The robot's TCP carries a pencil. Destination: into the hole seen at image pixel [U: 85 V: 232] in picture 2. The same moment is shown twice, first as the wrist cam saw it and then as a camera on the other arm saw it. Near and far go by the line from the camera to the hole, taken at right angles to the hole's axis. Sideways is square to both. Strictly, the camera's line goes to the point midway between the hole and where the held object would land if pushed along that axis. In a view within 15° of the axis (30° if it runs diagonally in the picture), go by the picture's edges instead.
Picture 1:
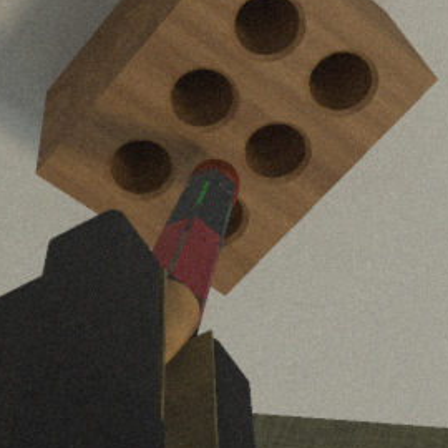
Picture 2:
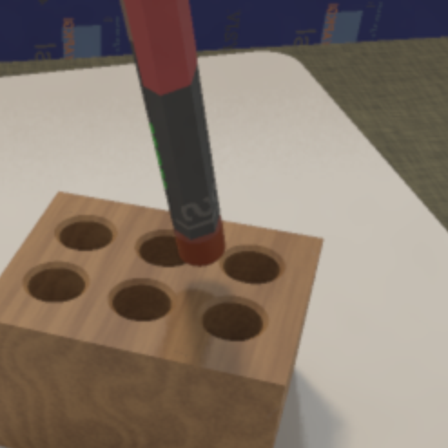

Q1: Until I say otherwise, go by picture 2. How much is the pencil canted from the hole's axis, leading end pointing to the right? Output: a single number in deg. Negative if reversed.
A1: 11.8

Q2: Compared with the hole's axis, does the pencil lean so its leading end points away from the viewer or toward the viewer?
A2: away

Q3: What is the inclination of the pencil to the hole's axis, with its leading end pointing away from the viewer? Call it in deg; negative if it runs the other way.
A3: 17.0

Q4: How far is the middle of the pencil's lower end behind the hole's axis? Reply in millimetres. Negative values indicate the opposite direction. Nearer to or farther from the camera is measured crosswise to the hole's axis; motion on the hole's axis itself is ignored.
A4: -17.8

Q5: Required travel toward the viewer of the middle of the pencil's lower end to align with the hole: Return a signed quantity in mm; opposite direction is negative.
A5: -17.8
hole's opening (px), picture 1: [341, 83]
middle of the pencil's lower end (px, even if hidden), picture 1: [215, 182]
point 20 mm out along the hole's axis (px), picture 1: [363, 125]
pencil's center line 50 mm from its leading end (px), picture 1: [190, 245]
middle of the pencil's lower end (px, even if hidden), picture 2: [202, 250]
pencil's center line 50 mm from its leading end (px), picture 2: [169, 77]
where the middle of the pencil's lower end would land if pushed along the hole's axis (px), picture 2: [199, 278]
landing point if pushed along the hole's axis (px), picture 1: [211, 164]

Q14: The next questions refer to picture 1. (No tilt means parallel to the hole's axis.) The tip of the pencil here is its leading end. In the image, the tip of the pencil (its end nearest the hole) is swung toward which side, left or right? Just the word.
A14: right
